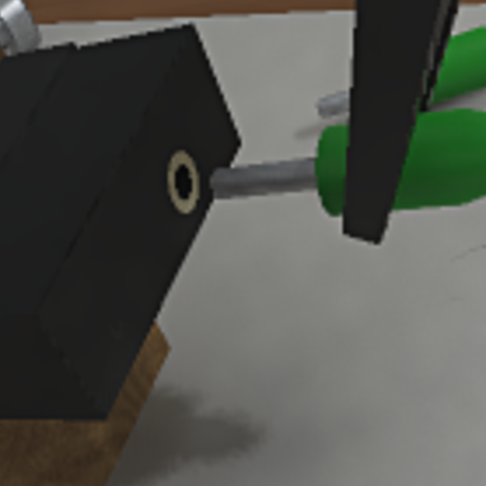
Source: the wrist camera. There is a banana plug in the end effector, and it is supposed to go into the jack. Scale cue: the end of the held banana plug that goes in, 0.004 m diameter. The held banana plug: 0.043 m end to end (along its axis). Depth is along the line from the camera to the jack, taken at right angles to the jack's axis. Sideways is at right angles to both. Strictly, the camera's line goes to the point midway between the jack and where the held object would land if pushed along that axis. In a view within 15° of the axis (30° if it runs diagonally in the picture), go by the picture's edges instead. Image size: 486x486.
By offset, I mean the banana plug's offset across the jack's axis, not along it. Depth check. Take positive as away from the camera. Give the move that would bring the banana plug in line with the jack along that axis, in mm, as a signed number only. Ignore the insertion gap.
-4
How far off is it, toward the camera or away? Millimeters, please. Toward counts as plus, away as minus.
-4 mm
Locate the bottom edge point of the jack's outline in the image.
(185, 200)
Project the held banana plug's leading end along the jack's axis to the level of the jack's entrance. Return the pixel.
(200, 186)
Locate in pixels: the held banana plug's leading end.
(215, 184)
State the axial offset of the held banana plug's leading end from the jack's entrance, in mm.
2 mm
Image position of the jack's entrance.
(183, 182)
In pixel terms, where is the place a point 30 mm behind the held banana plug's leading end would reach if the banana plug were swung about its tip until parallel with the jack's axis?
(420, 162)
